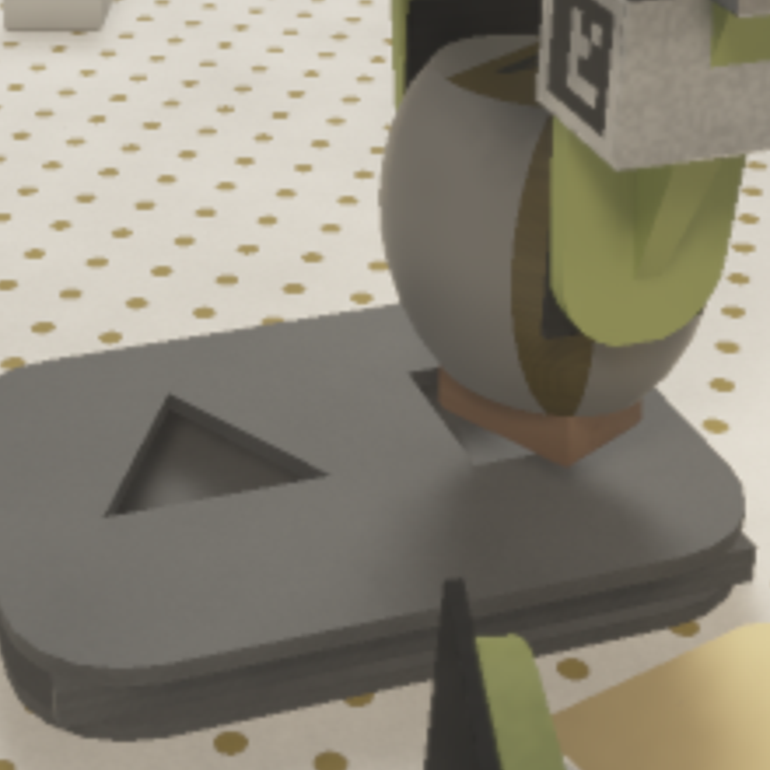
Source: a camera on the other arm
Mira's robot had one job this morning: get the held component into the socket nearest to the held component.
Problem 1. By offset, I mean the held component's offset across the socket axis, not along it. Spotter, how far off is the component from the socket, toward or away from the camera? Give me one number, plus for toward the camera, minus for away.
+11.7 mm
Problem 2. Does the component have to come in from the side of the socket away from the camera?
No
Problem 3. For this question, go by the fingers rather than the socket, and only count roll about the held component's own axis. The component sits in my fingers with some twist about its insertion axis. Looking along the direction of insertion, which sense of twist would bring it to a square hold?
Clockwise
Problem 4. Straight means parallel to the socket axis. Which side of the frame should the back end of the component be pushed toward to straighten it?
Right
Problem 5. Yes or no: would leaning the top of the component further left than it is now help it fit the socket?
no
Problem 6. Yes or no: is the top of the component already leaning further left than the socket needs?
yes
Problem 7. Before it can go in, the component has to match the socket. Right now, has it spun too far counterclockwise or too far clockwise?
counterclockwise
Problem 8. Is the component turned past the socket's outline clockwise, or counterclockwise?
counterclockwise
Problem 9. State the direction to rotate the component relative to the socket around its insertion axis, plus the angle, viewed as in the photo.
clockwise, 25°
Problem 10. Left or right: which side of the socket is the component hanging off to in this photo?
right
